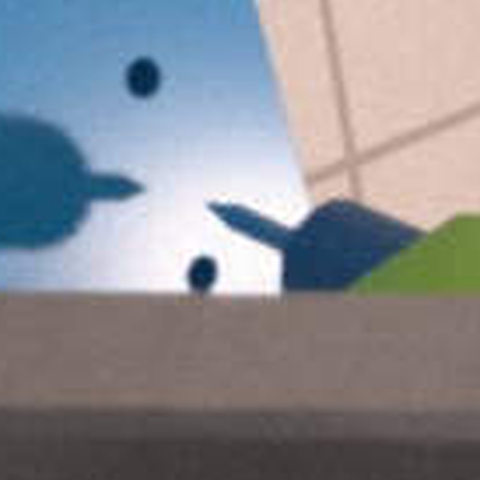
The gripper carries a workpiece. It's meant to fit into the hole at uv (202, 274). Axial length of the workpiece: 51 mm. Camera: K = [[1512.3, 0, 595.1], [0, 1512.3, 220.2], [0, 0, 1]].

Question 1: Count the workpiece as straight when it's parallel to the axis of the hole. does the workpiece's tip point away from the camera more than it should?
no

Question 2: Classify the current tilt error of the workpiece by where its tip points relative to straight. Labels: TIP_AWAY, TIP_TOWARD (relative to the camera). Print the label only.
TIP_TOWARD

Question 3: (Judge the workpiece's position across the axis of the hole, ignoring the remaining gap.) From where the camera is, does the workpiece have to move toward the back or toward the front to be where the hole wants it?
back

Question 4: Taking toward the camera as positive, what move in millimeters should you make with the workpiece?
-5 mm

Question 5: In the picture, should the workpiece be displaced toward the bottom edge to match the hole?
Yes

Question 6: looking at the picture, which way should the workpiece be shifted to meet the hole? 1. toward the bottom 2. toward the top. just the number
1

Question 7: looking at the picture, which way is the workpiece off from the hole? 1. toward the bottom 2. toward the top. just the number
2

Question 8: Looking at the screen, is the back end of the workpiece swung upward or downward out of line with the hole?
downward
